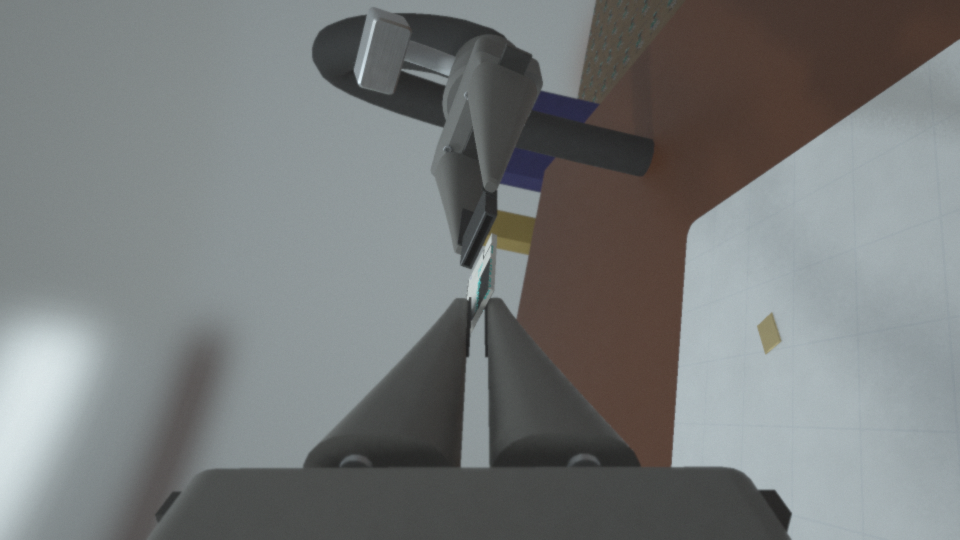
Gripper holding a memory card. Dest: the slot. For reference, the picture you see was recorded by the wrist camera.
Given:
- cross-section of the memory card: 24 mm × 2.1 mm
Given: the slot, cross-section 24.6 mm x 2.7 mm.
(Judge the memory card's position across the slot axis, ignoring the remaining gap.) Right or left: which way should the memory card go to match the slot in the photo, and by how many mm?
Left, 2.0 mm
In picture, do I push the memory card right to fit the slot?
No
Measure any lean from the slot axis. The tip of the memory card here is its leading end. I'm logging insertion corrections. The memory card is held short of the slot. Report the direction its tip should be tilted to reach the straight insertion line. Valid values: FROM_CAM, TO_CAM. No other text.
FROM_CAM
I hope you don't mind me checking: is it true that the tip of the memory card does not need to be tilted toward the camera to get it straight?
Yes
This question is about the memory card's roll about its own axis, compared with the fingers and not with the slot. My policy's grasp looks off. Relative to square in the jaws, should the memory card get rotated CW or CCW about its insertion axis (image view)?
CCW
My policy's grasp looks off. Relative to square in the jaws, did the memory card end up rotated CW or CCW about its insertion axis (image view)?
CW
